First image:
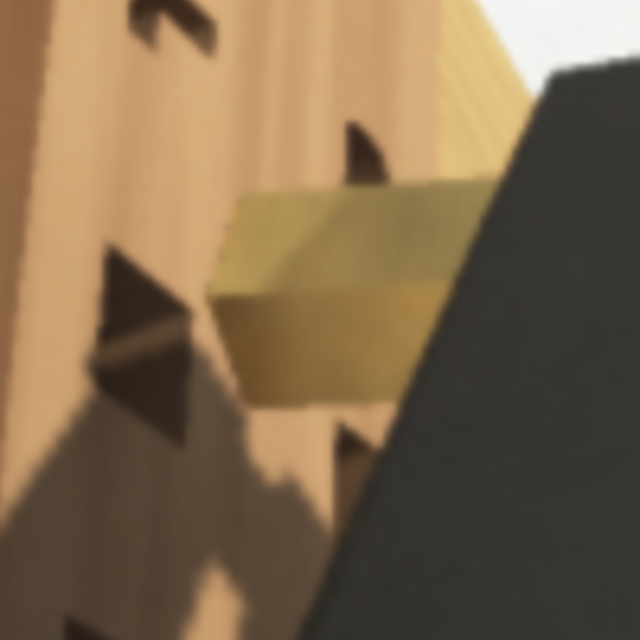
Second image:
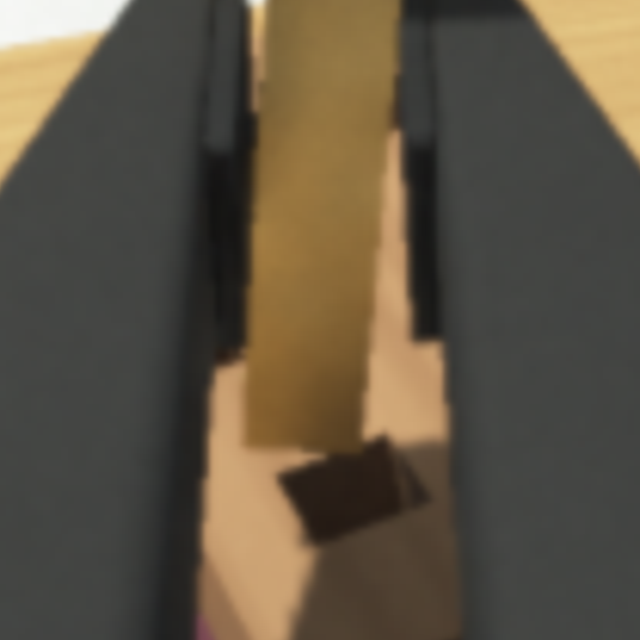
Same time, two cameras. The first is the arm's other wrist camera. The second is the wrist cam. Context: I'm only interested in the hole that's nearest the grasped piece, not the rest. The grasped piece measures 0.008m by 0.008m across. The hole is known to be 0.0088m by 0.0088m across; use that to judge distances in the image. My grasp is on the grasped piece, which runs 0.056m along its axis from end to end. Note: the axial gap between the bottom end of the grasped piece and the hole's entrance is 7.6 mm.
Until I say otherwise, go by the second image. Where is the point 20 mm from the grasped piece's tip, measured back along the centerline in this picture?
[319, 165]

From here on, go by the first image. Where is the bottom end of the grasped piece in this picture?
[239, 302]

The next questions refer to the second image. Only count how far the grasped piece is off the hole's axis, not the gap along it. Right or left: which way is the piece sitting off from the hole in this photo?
left

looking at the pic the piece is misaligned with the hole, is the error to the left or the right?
to the left

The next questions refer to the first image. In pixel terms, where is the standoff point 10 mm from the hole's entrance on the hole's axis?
[301, 307]

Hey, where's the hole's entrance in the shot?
[145, 346]

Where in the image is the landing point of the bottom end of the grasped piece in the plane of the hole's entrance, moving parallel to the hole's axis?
[121, 331]

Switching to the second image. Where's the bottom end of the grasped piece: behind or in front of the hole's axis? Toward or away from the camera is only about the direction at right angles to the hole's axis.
in front

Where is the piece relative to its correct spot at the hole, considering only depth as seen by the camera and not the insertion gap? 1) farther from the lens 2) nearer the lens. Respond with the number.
2

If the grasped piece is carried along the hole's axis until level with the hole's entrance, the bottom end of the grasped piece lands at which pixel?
[322, 501]

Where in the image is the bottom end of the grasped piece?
[301, 418]

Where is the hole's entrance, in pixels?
[351, 488]

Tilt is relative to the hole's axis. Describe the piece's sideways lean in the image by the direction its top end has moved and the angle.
Right, 14°

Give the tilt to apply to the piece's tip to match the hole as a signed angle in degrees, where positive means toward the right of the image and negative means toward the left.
+14°

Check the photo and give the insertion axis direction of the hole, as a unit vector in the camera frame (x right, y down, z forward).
[0.17, 0.88, 0.44]

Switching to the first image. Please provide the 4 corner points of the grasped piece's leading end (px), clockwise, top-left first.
[234, 194], [274, 307], [244, 410], [200, 296]

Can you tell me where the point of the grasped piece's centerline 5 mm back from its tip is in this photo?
[329, 297]

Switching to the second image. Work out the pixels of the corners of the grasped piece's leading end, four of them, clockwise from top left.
[244, 379], [360, 385], [361, 458], [241, 452]

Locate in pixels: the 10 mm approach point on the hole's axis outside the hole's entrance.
[326, 376]

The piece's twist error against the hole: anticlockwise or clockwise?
The twist error is clockwise.

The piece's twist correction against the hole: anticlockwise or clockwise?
The twist correction is anticlockwise.
